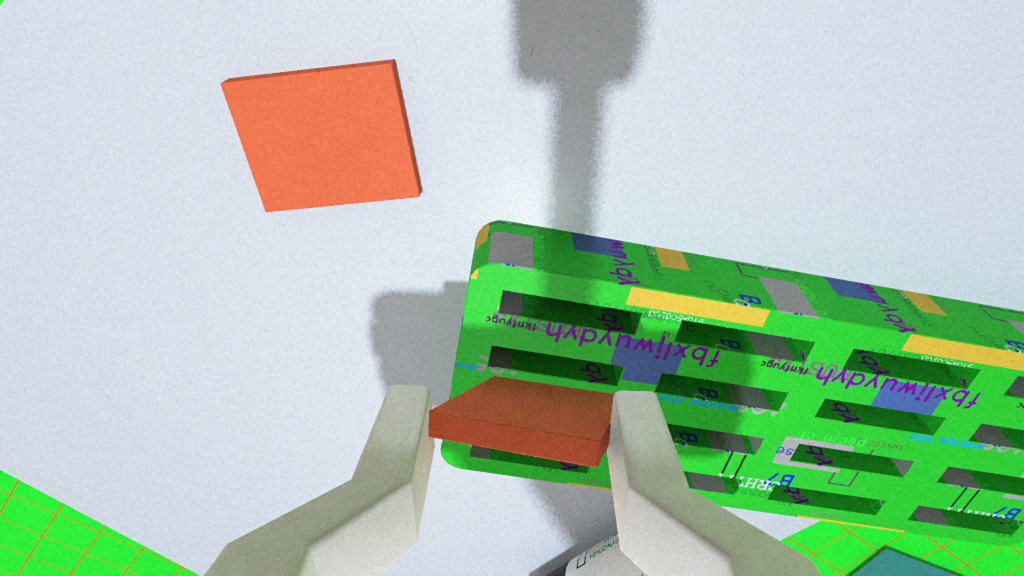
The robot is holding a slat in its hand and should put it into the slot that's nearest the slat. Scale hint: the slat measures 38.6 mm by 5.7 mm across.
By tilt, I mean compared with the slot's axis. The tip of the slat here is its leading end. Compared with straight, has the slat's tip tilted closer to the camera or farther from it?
Farther from the camera.

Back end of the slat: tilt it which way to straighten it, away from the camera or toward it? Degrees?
Away from the camera, 30.4°

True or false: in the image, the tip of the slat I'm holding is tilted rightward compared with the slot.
True

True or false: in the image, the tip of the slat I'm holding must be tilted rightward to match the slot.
False

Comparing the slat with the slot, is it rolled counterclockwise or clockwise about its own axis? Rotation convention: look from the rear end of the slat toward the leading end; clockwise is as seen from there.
Counterclockwise

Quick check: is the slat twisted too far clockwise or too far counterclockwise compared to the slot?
counterclockwise
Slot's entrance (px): (555,366)
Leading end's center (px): (557,395)
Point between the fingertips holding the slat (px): (521,422)
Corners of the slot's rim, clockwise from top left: (491,346), (624,367), (617,386), (487,366)
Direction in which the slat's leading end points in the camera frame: [0.27, -0.02, 0.96]
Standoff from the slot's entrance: 13 mm
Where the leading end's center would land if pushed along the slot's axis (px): (556,367)
